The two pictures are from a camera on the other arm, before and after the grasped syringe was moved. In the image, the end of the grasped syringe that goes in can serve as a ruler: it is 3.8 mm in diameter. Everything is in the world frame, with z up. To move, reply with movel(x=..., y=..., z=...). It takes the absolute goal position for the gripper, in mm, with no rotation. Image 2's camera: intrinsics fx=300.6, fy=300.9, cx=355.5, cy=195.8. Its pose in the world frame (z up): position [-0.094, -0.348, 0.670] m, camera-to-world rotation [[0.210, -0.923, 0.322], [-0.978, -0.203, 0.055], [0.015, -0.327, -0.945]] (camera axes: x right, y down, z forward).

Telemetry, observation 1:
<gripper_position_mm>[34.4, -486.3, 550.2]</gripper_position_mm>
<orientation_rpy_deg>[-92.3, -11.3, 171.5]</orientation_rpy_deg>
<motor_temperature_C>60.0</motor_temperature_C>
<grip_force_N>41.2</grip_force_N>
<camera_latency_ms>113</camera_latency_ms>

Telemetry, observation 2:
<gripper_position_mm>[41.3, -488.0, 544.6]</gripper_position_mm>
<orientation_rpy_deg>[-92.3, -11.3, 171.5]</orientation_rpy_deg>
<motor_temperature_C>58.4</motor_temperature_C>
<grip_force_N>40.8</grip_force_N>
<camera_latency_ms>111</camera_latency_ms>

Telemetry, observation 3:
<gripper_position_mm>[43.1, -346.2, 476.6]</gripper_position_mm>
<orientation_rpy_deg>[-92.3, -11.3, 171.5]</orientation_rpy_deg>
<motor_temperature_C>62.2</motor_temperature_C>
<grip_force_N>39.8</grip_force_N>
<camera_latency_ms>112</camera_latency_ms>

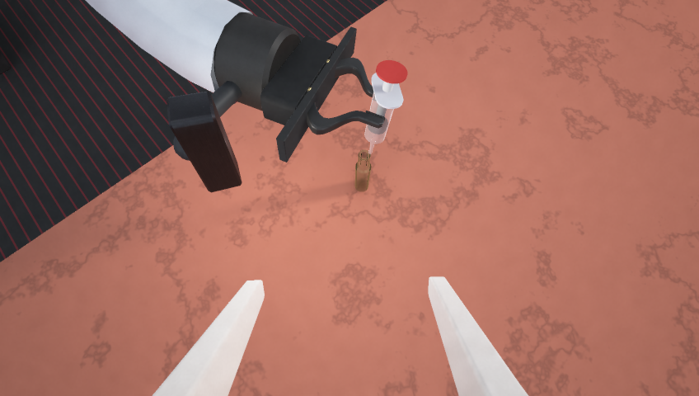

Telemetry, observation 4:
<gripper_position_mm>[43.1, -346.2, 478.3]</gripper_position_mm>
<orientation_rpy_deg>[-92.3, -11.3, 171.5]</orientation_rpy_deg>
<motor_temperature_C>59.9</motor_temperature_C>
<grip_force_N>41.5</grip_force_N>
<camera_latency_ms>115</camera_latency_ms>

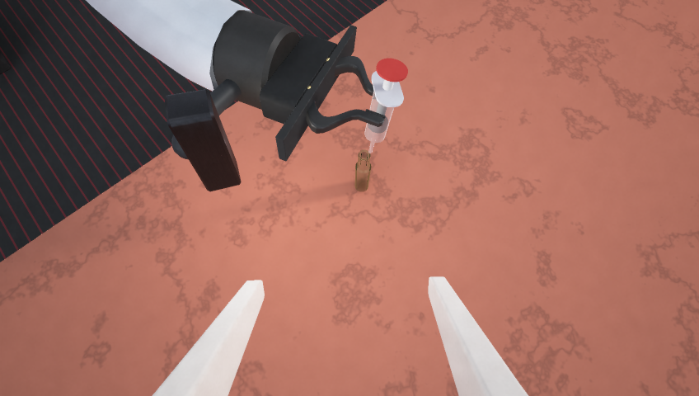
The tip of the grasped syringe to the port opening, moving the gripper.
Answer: movel(x=44.5, y=-341.0, z=467.8)
